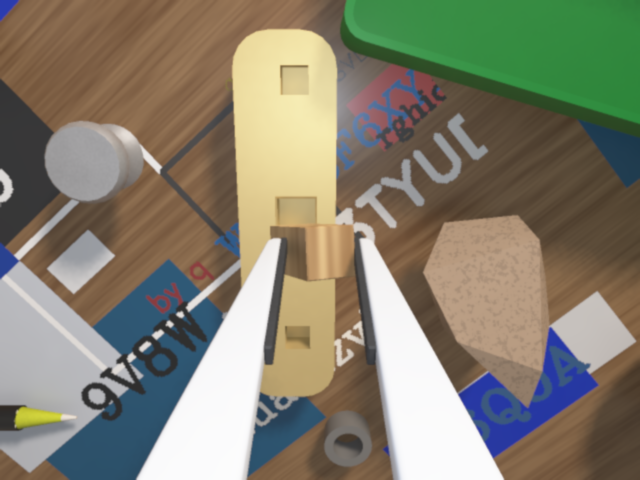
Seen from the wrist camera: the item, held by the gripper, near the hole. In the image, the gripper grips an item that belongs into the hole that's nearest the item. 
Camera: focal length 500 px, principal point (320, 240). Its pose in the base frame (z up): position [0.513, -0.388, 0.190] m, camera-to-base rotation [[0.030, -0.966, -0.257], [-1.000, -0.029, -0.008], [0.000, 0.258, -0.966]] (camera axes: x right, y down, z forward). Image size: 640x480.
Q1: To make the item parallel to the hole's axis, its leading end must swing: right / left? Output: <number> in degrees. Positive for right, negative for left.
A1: +24
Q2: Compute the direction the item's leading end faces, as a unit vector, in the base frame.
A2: [-0.21, 0.40, -0.89]
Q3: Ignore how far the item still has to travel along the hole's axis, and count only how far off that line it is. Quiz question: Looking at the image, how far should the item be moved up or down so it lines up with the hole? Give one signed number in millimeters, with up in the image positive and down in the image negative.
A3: +2 mm
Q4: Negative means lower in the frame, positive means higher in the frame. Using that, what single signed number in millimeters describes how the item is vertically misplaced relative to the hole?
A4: -2 mm
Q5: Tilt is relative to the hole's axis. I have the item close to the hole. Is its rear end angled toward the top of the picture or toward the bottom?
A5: Top
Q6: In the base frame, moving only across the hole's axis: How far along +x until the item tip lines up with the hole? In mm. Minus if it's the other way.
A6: +2
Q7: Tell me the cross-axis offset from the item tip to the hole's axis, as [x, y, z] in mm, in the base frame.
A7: [1.8, 0.1, 0.0]
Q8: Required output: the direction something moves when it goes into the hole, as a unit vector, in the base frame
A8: [0.00, 0.00, -1.00]
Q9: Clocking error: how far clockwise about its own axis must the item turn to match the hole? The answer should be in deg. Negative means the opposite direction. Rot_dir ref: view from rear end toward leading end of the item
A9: 0
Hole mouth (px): (296, 217)
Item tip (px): (291, 246)
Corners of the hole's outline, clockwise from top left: (276, 198), (315, 198), (315, 235), (277, 235)
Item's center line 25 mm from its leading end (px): (327, 252)
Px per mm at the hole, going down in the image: 2.8
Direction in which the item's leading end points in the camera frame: [-0.40, -0.04, 0.91]
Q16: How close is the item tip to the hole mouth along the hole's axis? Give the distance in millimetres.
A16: Unclear from nearly end-on: about 29 to 48 mm. A side view would settle it.
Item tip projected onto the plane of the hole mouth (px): (296, 222)
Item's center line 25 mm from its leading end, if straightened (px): (285, 274)
